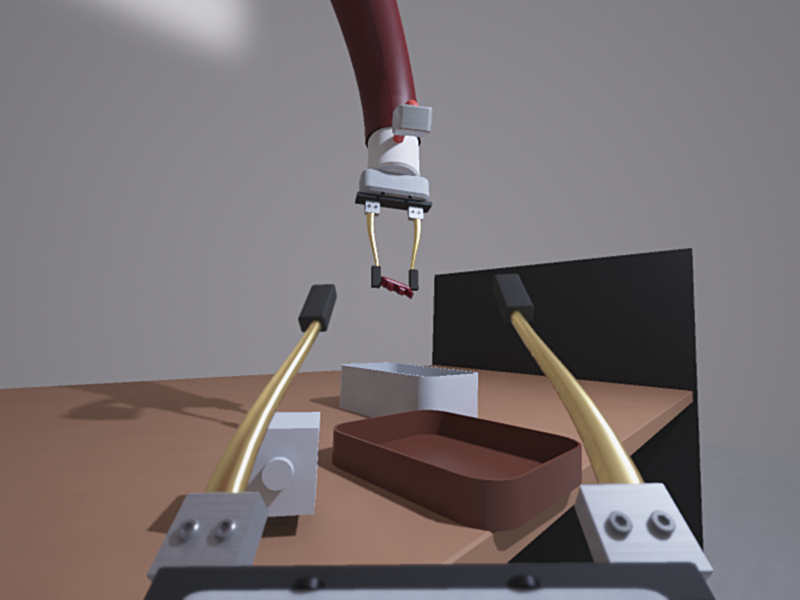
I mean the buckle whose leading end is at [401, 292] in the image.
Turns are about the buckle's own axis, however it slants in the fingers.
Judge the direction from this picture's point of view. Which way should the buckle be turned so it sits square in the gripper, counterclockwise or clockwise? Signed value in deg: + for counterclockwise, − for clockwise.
16

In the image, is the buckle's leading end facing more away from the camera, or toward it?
toward

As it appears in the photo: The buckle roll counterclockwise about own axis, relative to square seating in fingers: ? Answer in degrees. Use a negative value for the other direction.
-16

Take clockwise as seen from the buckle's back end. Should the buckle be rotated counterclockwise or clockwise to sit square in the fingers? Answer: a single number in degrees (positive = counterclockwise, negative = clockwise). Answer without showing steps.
-16
